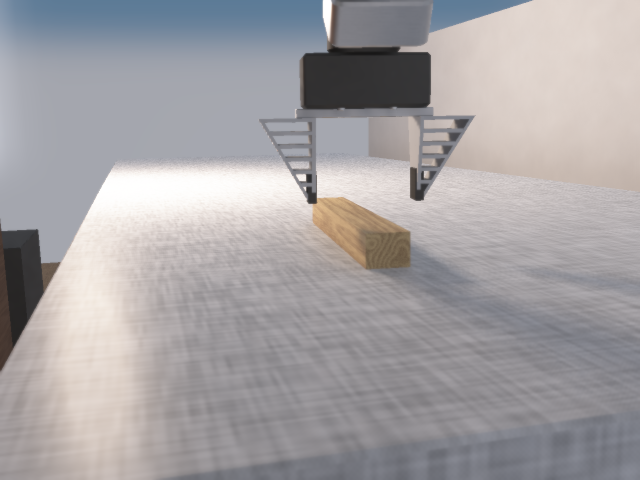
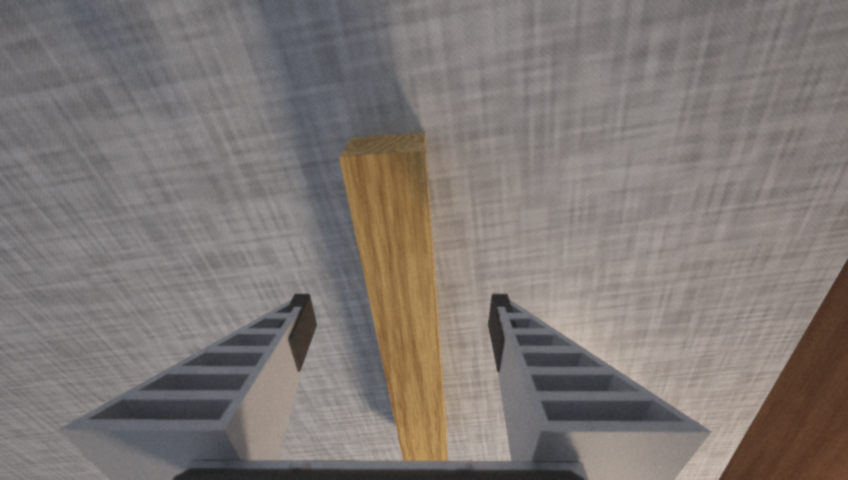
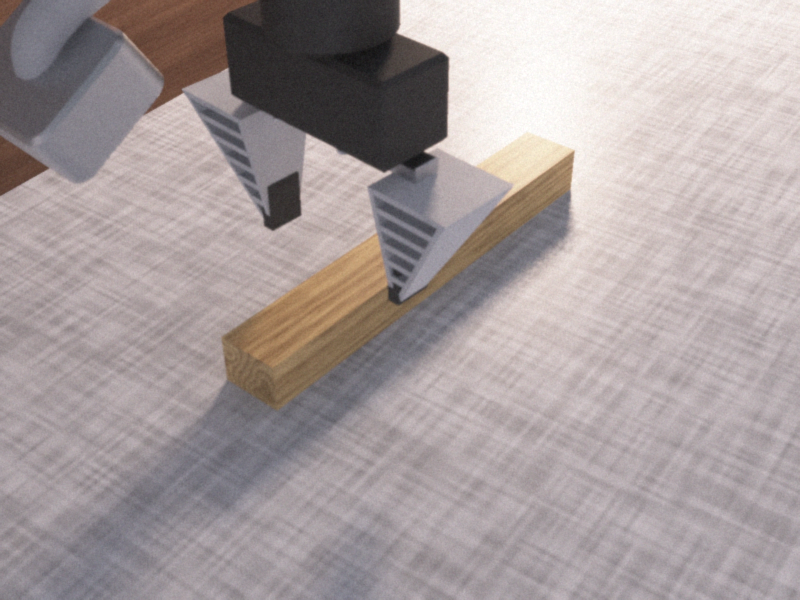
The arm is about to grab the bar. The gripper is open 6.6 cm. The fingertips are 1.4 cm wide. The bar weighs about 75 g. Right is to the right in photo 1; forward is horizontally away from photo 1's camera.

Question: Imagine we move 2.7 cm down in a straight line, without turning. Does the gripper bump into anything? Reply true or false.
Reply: false
